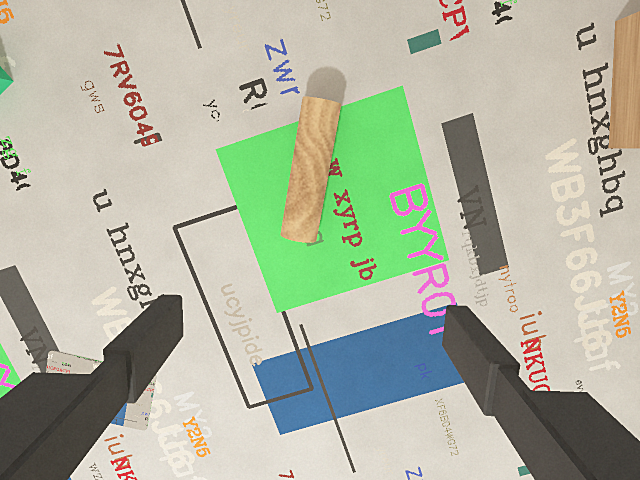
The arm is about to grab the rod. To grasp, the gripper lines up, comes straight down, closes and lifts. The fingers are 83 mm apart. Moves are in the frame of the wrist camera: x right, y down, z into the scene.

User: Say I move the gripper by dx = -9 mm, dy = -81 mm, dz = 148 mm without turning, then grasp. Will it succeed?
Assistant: Yes

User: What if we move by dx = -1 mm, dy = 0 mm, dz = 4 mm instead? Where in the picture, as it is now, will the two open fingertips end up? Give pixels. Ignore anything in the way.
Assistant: (186, 313) and (437, 322)

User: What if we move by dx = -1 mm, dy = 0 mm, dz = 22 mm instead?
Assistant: (199, 305) and (423, 313)

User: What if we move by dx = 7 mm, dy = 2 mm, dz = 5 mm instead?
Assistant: (208, 318) and (459, 328)

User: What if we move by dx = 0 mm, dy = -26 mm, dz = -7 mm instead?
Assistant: (175, 233) and (450, 244)
